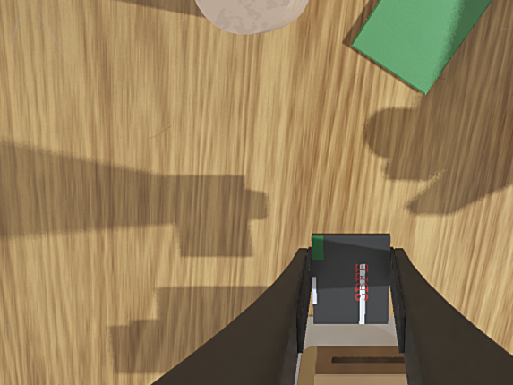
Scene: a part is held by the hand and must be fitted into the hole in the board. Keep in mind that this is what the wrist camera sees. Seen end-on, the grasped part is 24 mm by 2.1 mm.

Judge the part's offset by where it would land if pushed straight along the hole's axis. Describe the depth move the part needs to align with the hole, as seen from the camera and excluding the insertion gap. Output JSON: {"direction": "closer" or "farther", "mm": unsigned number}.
{"direction": "closer", "mm": 2.4}
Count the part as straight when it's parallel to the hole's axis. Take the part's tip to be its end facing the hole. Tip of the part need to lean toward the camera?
Yes
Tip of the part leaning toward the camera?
No
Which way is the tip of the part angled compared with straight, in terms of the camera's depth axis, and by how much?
Away from the camera, 1.8°
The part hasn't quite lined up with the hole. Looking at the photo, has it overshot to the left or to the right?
It has overshot to the left.
